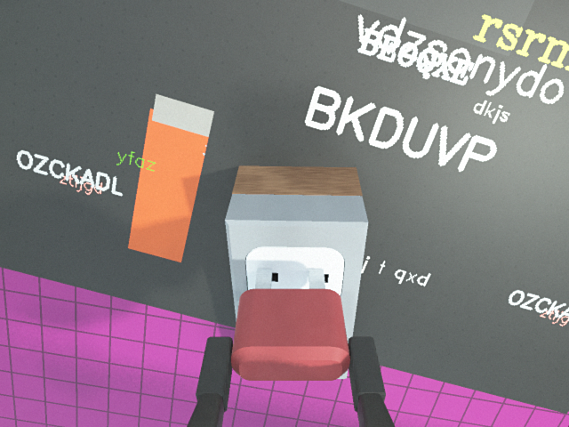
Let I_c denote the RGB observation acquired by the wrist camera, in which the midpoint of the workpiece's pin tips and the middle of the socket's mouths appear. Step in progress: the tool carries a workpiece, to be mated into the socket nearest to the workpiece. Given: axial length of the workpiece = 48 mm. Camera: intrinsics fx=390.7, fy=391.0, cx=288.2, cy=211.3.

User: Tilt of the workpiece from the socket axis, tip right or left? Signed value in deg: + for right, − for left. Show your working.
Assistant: Tip at (290, 271)
30 mm back along its center line: (290, 327)
If it were straight, that would be at (287, 327)
The difference has a component of 2.4 px right
At about 2.74 px/mm, that's 2.4 / 2.74 = 0.9 mm
Its back end leans asin(0.9 / 30) = 2° that way, so its tip points left
Final answer: -2
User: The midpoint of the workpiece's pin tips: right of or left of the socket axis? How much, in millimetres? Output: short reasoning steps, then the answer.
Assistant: Tip at (290, 271), socket at (294, 277)
Gap along the axis ≈ 0.6 mm
Pushed straight in, it lands at (290, 270)
Its miss has a component of 4.7 px left
Scale that way ≈ 2.31 px/mm
Offset = 4.7 / 2.31 = 2.0 mm
Final answer: 2.0 mm left
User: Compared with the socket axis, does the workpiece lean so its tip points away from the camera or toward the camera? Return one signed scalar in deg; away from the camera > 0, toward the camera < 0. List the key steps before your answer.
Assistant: Tip at (290, 271)
30 mm back along its center line: (290, 327)
If it were straight, that would be at (287, 327)
The difference has a component of 0.1 px away from the camera
At about 1.82 px/mm, that's 0.1 / 1.82 = 0.1 mm
Its back end leans asin(0.1 / 30) = 0° that way
Final answer: 0
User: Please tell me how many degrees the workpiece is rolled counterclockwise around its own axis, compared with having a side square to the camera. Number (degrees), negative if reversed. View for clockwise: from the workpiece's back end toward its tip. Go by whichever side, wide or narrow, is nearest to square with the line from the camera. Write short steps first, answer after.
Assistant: Across its tip, its midline runs from (257, 271) to (323, 271)
Square to the camera, that would run from (257, 271) to (323, 271)
So it's rolled about 0°
Final answer: 0
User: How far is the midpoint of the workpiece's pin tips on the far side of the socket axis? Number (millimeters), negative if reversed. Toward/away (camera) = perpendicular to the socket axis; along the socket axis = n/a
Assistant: -4.0
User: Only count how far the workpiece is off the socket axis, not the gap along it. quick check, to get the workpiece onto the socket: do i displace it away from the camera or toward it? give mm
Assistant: away from the camera, 4.0 mm
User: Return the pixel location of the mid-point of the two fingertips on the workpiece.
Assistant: (290, 345)
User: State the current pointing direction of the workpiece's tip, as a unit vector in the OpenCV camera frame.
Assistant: [0.00, -0.56, 0.83]
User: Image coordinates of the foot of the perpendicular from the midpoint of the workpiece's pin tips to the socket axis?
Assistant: (294, 278)
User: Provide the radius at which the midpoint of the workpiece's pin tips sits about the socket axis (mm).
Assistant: 4.5
